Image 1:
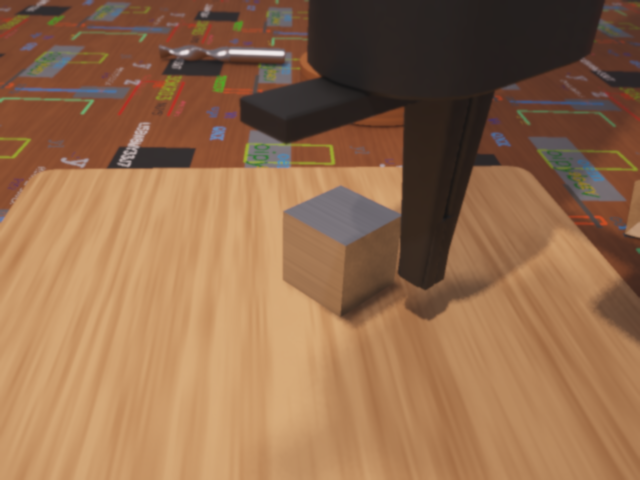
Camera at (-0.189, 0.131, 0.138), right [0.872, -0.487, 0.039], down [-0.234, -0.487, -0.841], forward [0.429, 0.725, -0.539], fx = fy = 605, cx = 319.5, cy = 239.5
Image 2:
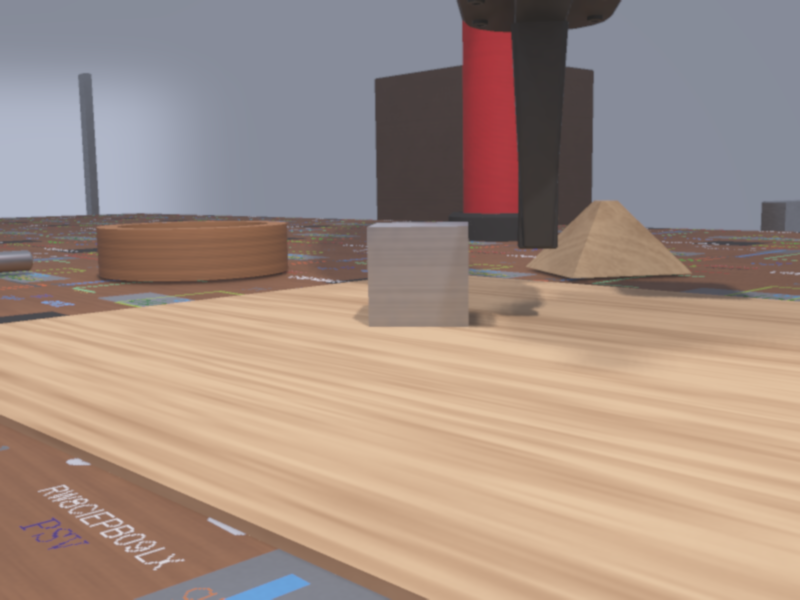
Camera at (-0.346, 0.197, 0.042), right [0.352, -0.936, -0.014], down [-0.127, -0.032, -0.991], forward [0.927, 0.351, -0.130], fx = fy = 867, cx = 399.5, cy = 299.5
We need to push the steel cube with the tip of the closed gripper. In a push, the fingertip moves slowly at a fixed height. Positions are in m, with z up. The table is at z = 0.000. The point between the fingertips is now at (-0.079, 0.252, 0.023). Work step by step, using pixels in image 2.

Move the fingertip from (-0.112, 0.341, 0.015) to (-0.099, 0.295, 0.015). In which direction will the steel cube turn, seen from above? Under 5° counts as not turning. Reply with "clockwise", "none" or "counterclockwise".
Center of mass: (420, 272)
Path: (234, 275) to (385, 274)
Looking along the push, its line passes 0.009 m right of the center of mass.
Pushing on the right turns it counterclockwise.
Answer: counterclockwise
